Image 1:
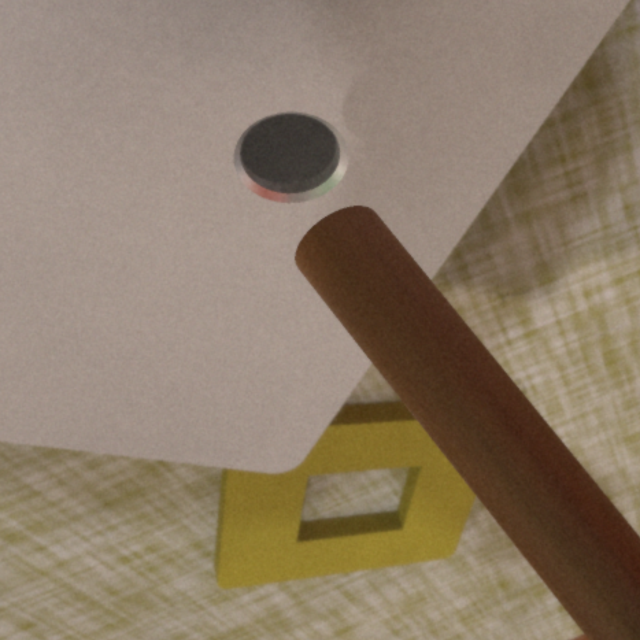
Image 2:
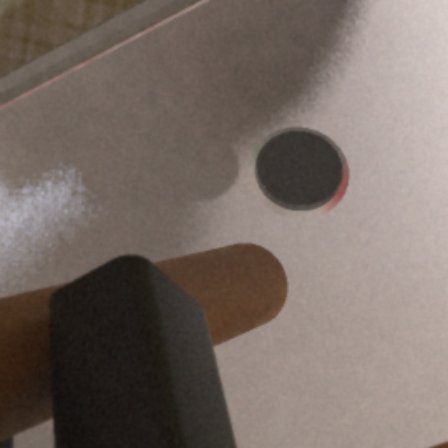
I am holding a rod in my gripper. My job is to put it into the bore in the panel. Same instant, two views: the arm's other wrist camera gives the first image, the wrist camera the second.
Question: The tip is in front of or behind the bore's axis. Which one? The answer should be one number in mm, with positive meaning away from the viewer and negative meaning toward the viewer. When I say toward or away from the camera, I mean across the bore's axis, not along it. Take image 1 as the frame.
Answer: -6.3

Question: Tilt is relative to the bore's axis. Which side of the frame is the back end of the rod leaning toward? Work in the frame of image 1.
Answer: Right

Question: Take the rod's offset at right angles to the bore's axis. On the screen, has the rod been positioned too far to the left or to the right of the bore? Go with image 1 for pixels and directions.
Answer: It has been positioned too far to the right.

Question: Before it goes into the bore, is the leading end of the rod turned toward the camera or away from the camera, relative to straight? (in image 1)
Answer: toward

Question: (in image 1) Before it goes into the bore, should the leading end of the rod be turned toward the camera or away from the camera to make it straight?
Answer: away
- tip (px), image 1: (337, 241)
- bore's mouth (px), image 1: (292, 159)
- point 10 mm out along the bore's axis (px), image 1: (309, 213)
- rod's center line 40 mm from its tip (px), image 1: (574, 537)
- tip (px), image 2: (246, 285)
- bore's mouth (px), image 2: (298, 173)
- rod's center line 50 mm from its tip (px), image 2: (58, 347)
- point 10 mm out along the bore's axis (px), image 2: (291, 204)
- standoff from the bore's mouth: 22.5 mm
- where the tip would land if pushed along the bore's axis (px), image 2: (265, 207)
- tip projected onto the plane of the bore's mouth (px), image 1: (295, 111)

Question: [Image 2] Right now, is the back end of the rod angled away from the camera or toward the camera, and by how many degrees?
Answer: Toward the camera, 18 degrees

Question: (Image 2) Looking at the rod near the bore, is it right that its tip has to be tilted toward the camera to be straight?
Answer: Yes
